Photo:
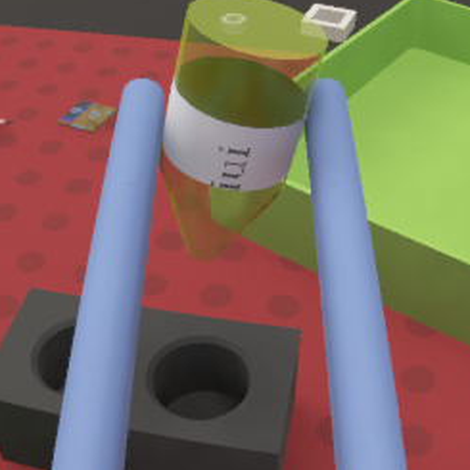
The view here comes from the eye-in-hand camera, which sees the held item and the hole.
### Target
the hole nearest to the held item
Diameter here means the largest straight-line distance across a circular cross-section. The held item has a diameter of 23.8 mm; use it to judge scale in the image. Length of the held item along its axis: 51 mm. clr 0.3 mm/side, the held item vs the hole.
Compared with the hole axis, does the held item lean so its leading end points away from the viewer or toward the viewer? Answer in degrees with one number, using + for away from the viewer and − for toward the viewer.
0
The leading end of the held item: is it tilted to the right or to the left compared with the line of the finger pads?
Left
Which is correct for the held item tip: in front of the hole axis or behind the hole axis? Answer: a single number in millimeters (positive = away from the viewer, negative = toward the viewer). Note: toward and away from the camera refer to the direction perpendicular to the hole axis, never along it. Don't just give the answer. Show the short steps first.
Leading end at [201, 251], hole at [200, 376]
Gap along the axis ≈ 45.4 mm
Pushed straight in, it lands at [208, 386]
Its miss has a component of 10.7 px toward the viewer
Scale that way ≈ 3.2 px/mm
Offset = 10.7 / 3.2 = 3.3 mm
=> -3.3
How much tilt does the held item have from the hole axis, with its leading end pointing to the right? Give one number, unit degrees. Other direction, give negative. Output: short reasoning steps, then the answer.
Leading end at [201, 251]
50 mm back along its center line: [257, 28]
If it were straight, that would be at [192, 24]
The difference has a component of 64.8 px to the right
At about 6.08 px/mm, that's 64.8 / 6.08 = 10.7 mm
Its top leans asin(10.7 / 50) = 12° that way, so its leading end points to the left
=> -12
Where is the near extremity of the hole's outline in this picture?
[203, 416]
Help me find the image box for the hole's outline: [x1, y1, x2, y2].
[151, 339, 250, 416]
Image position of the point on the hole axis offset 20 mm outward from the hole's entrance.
[197, 323]
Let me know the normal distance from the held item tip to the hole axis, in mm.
3.8 mm
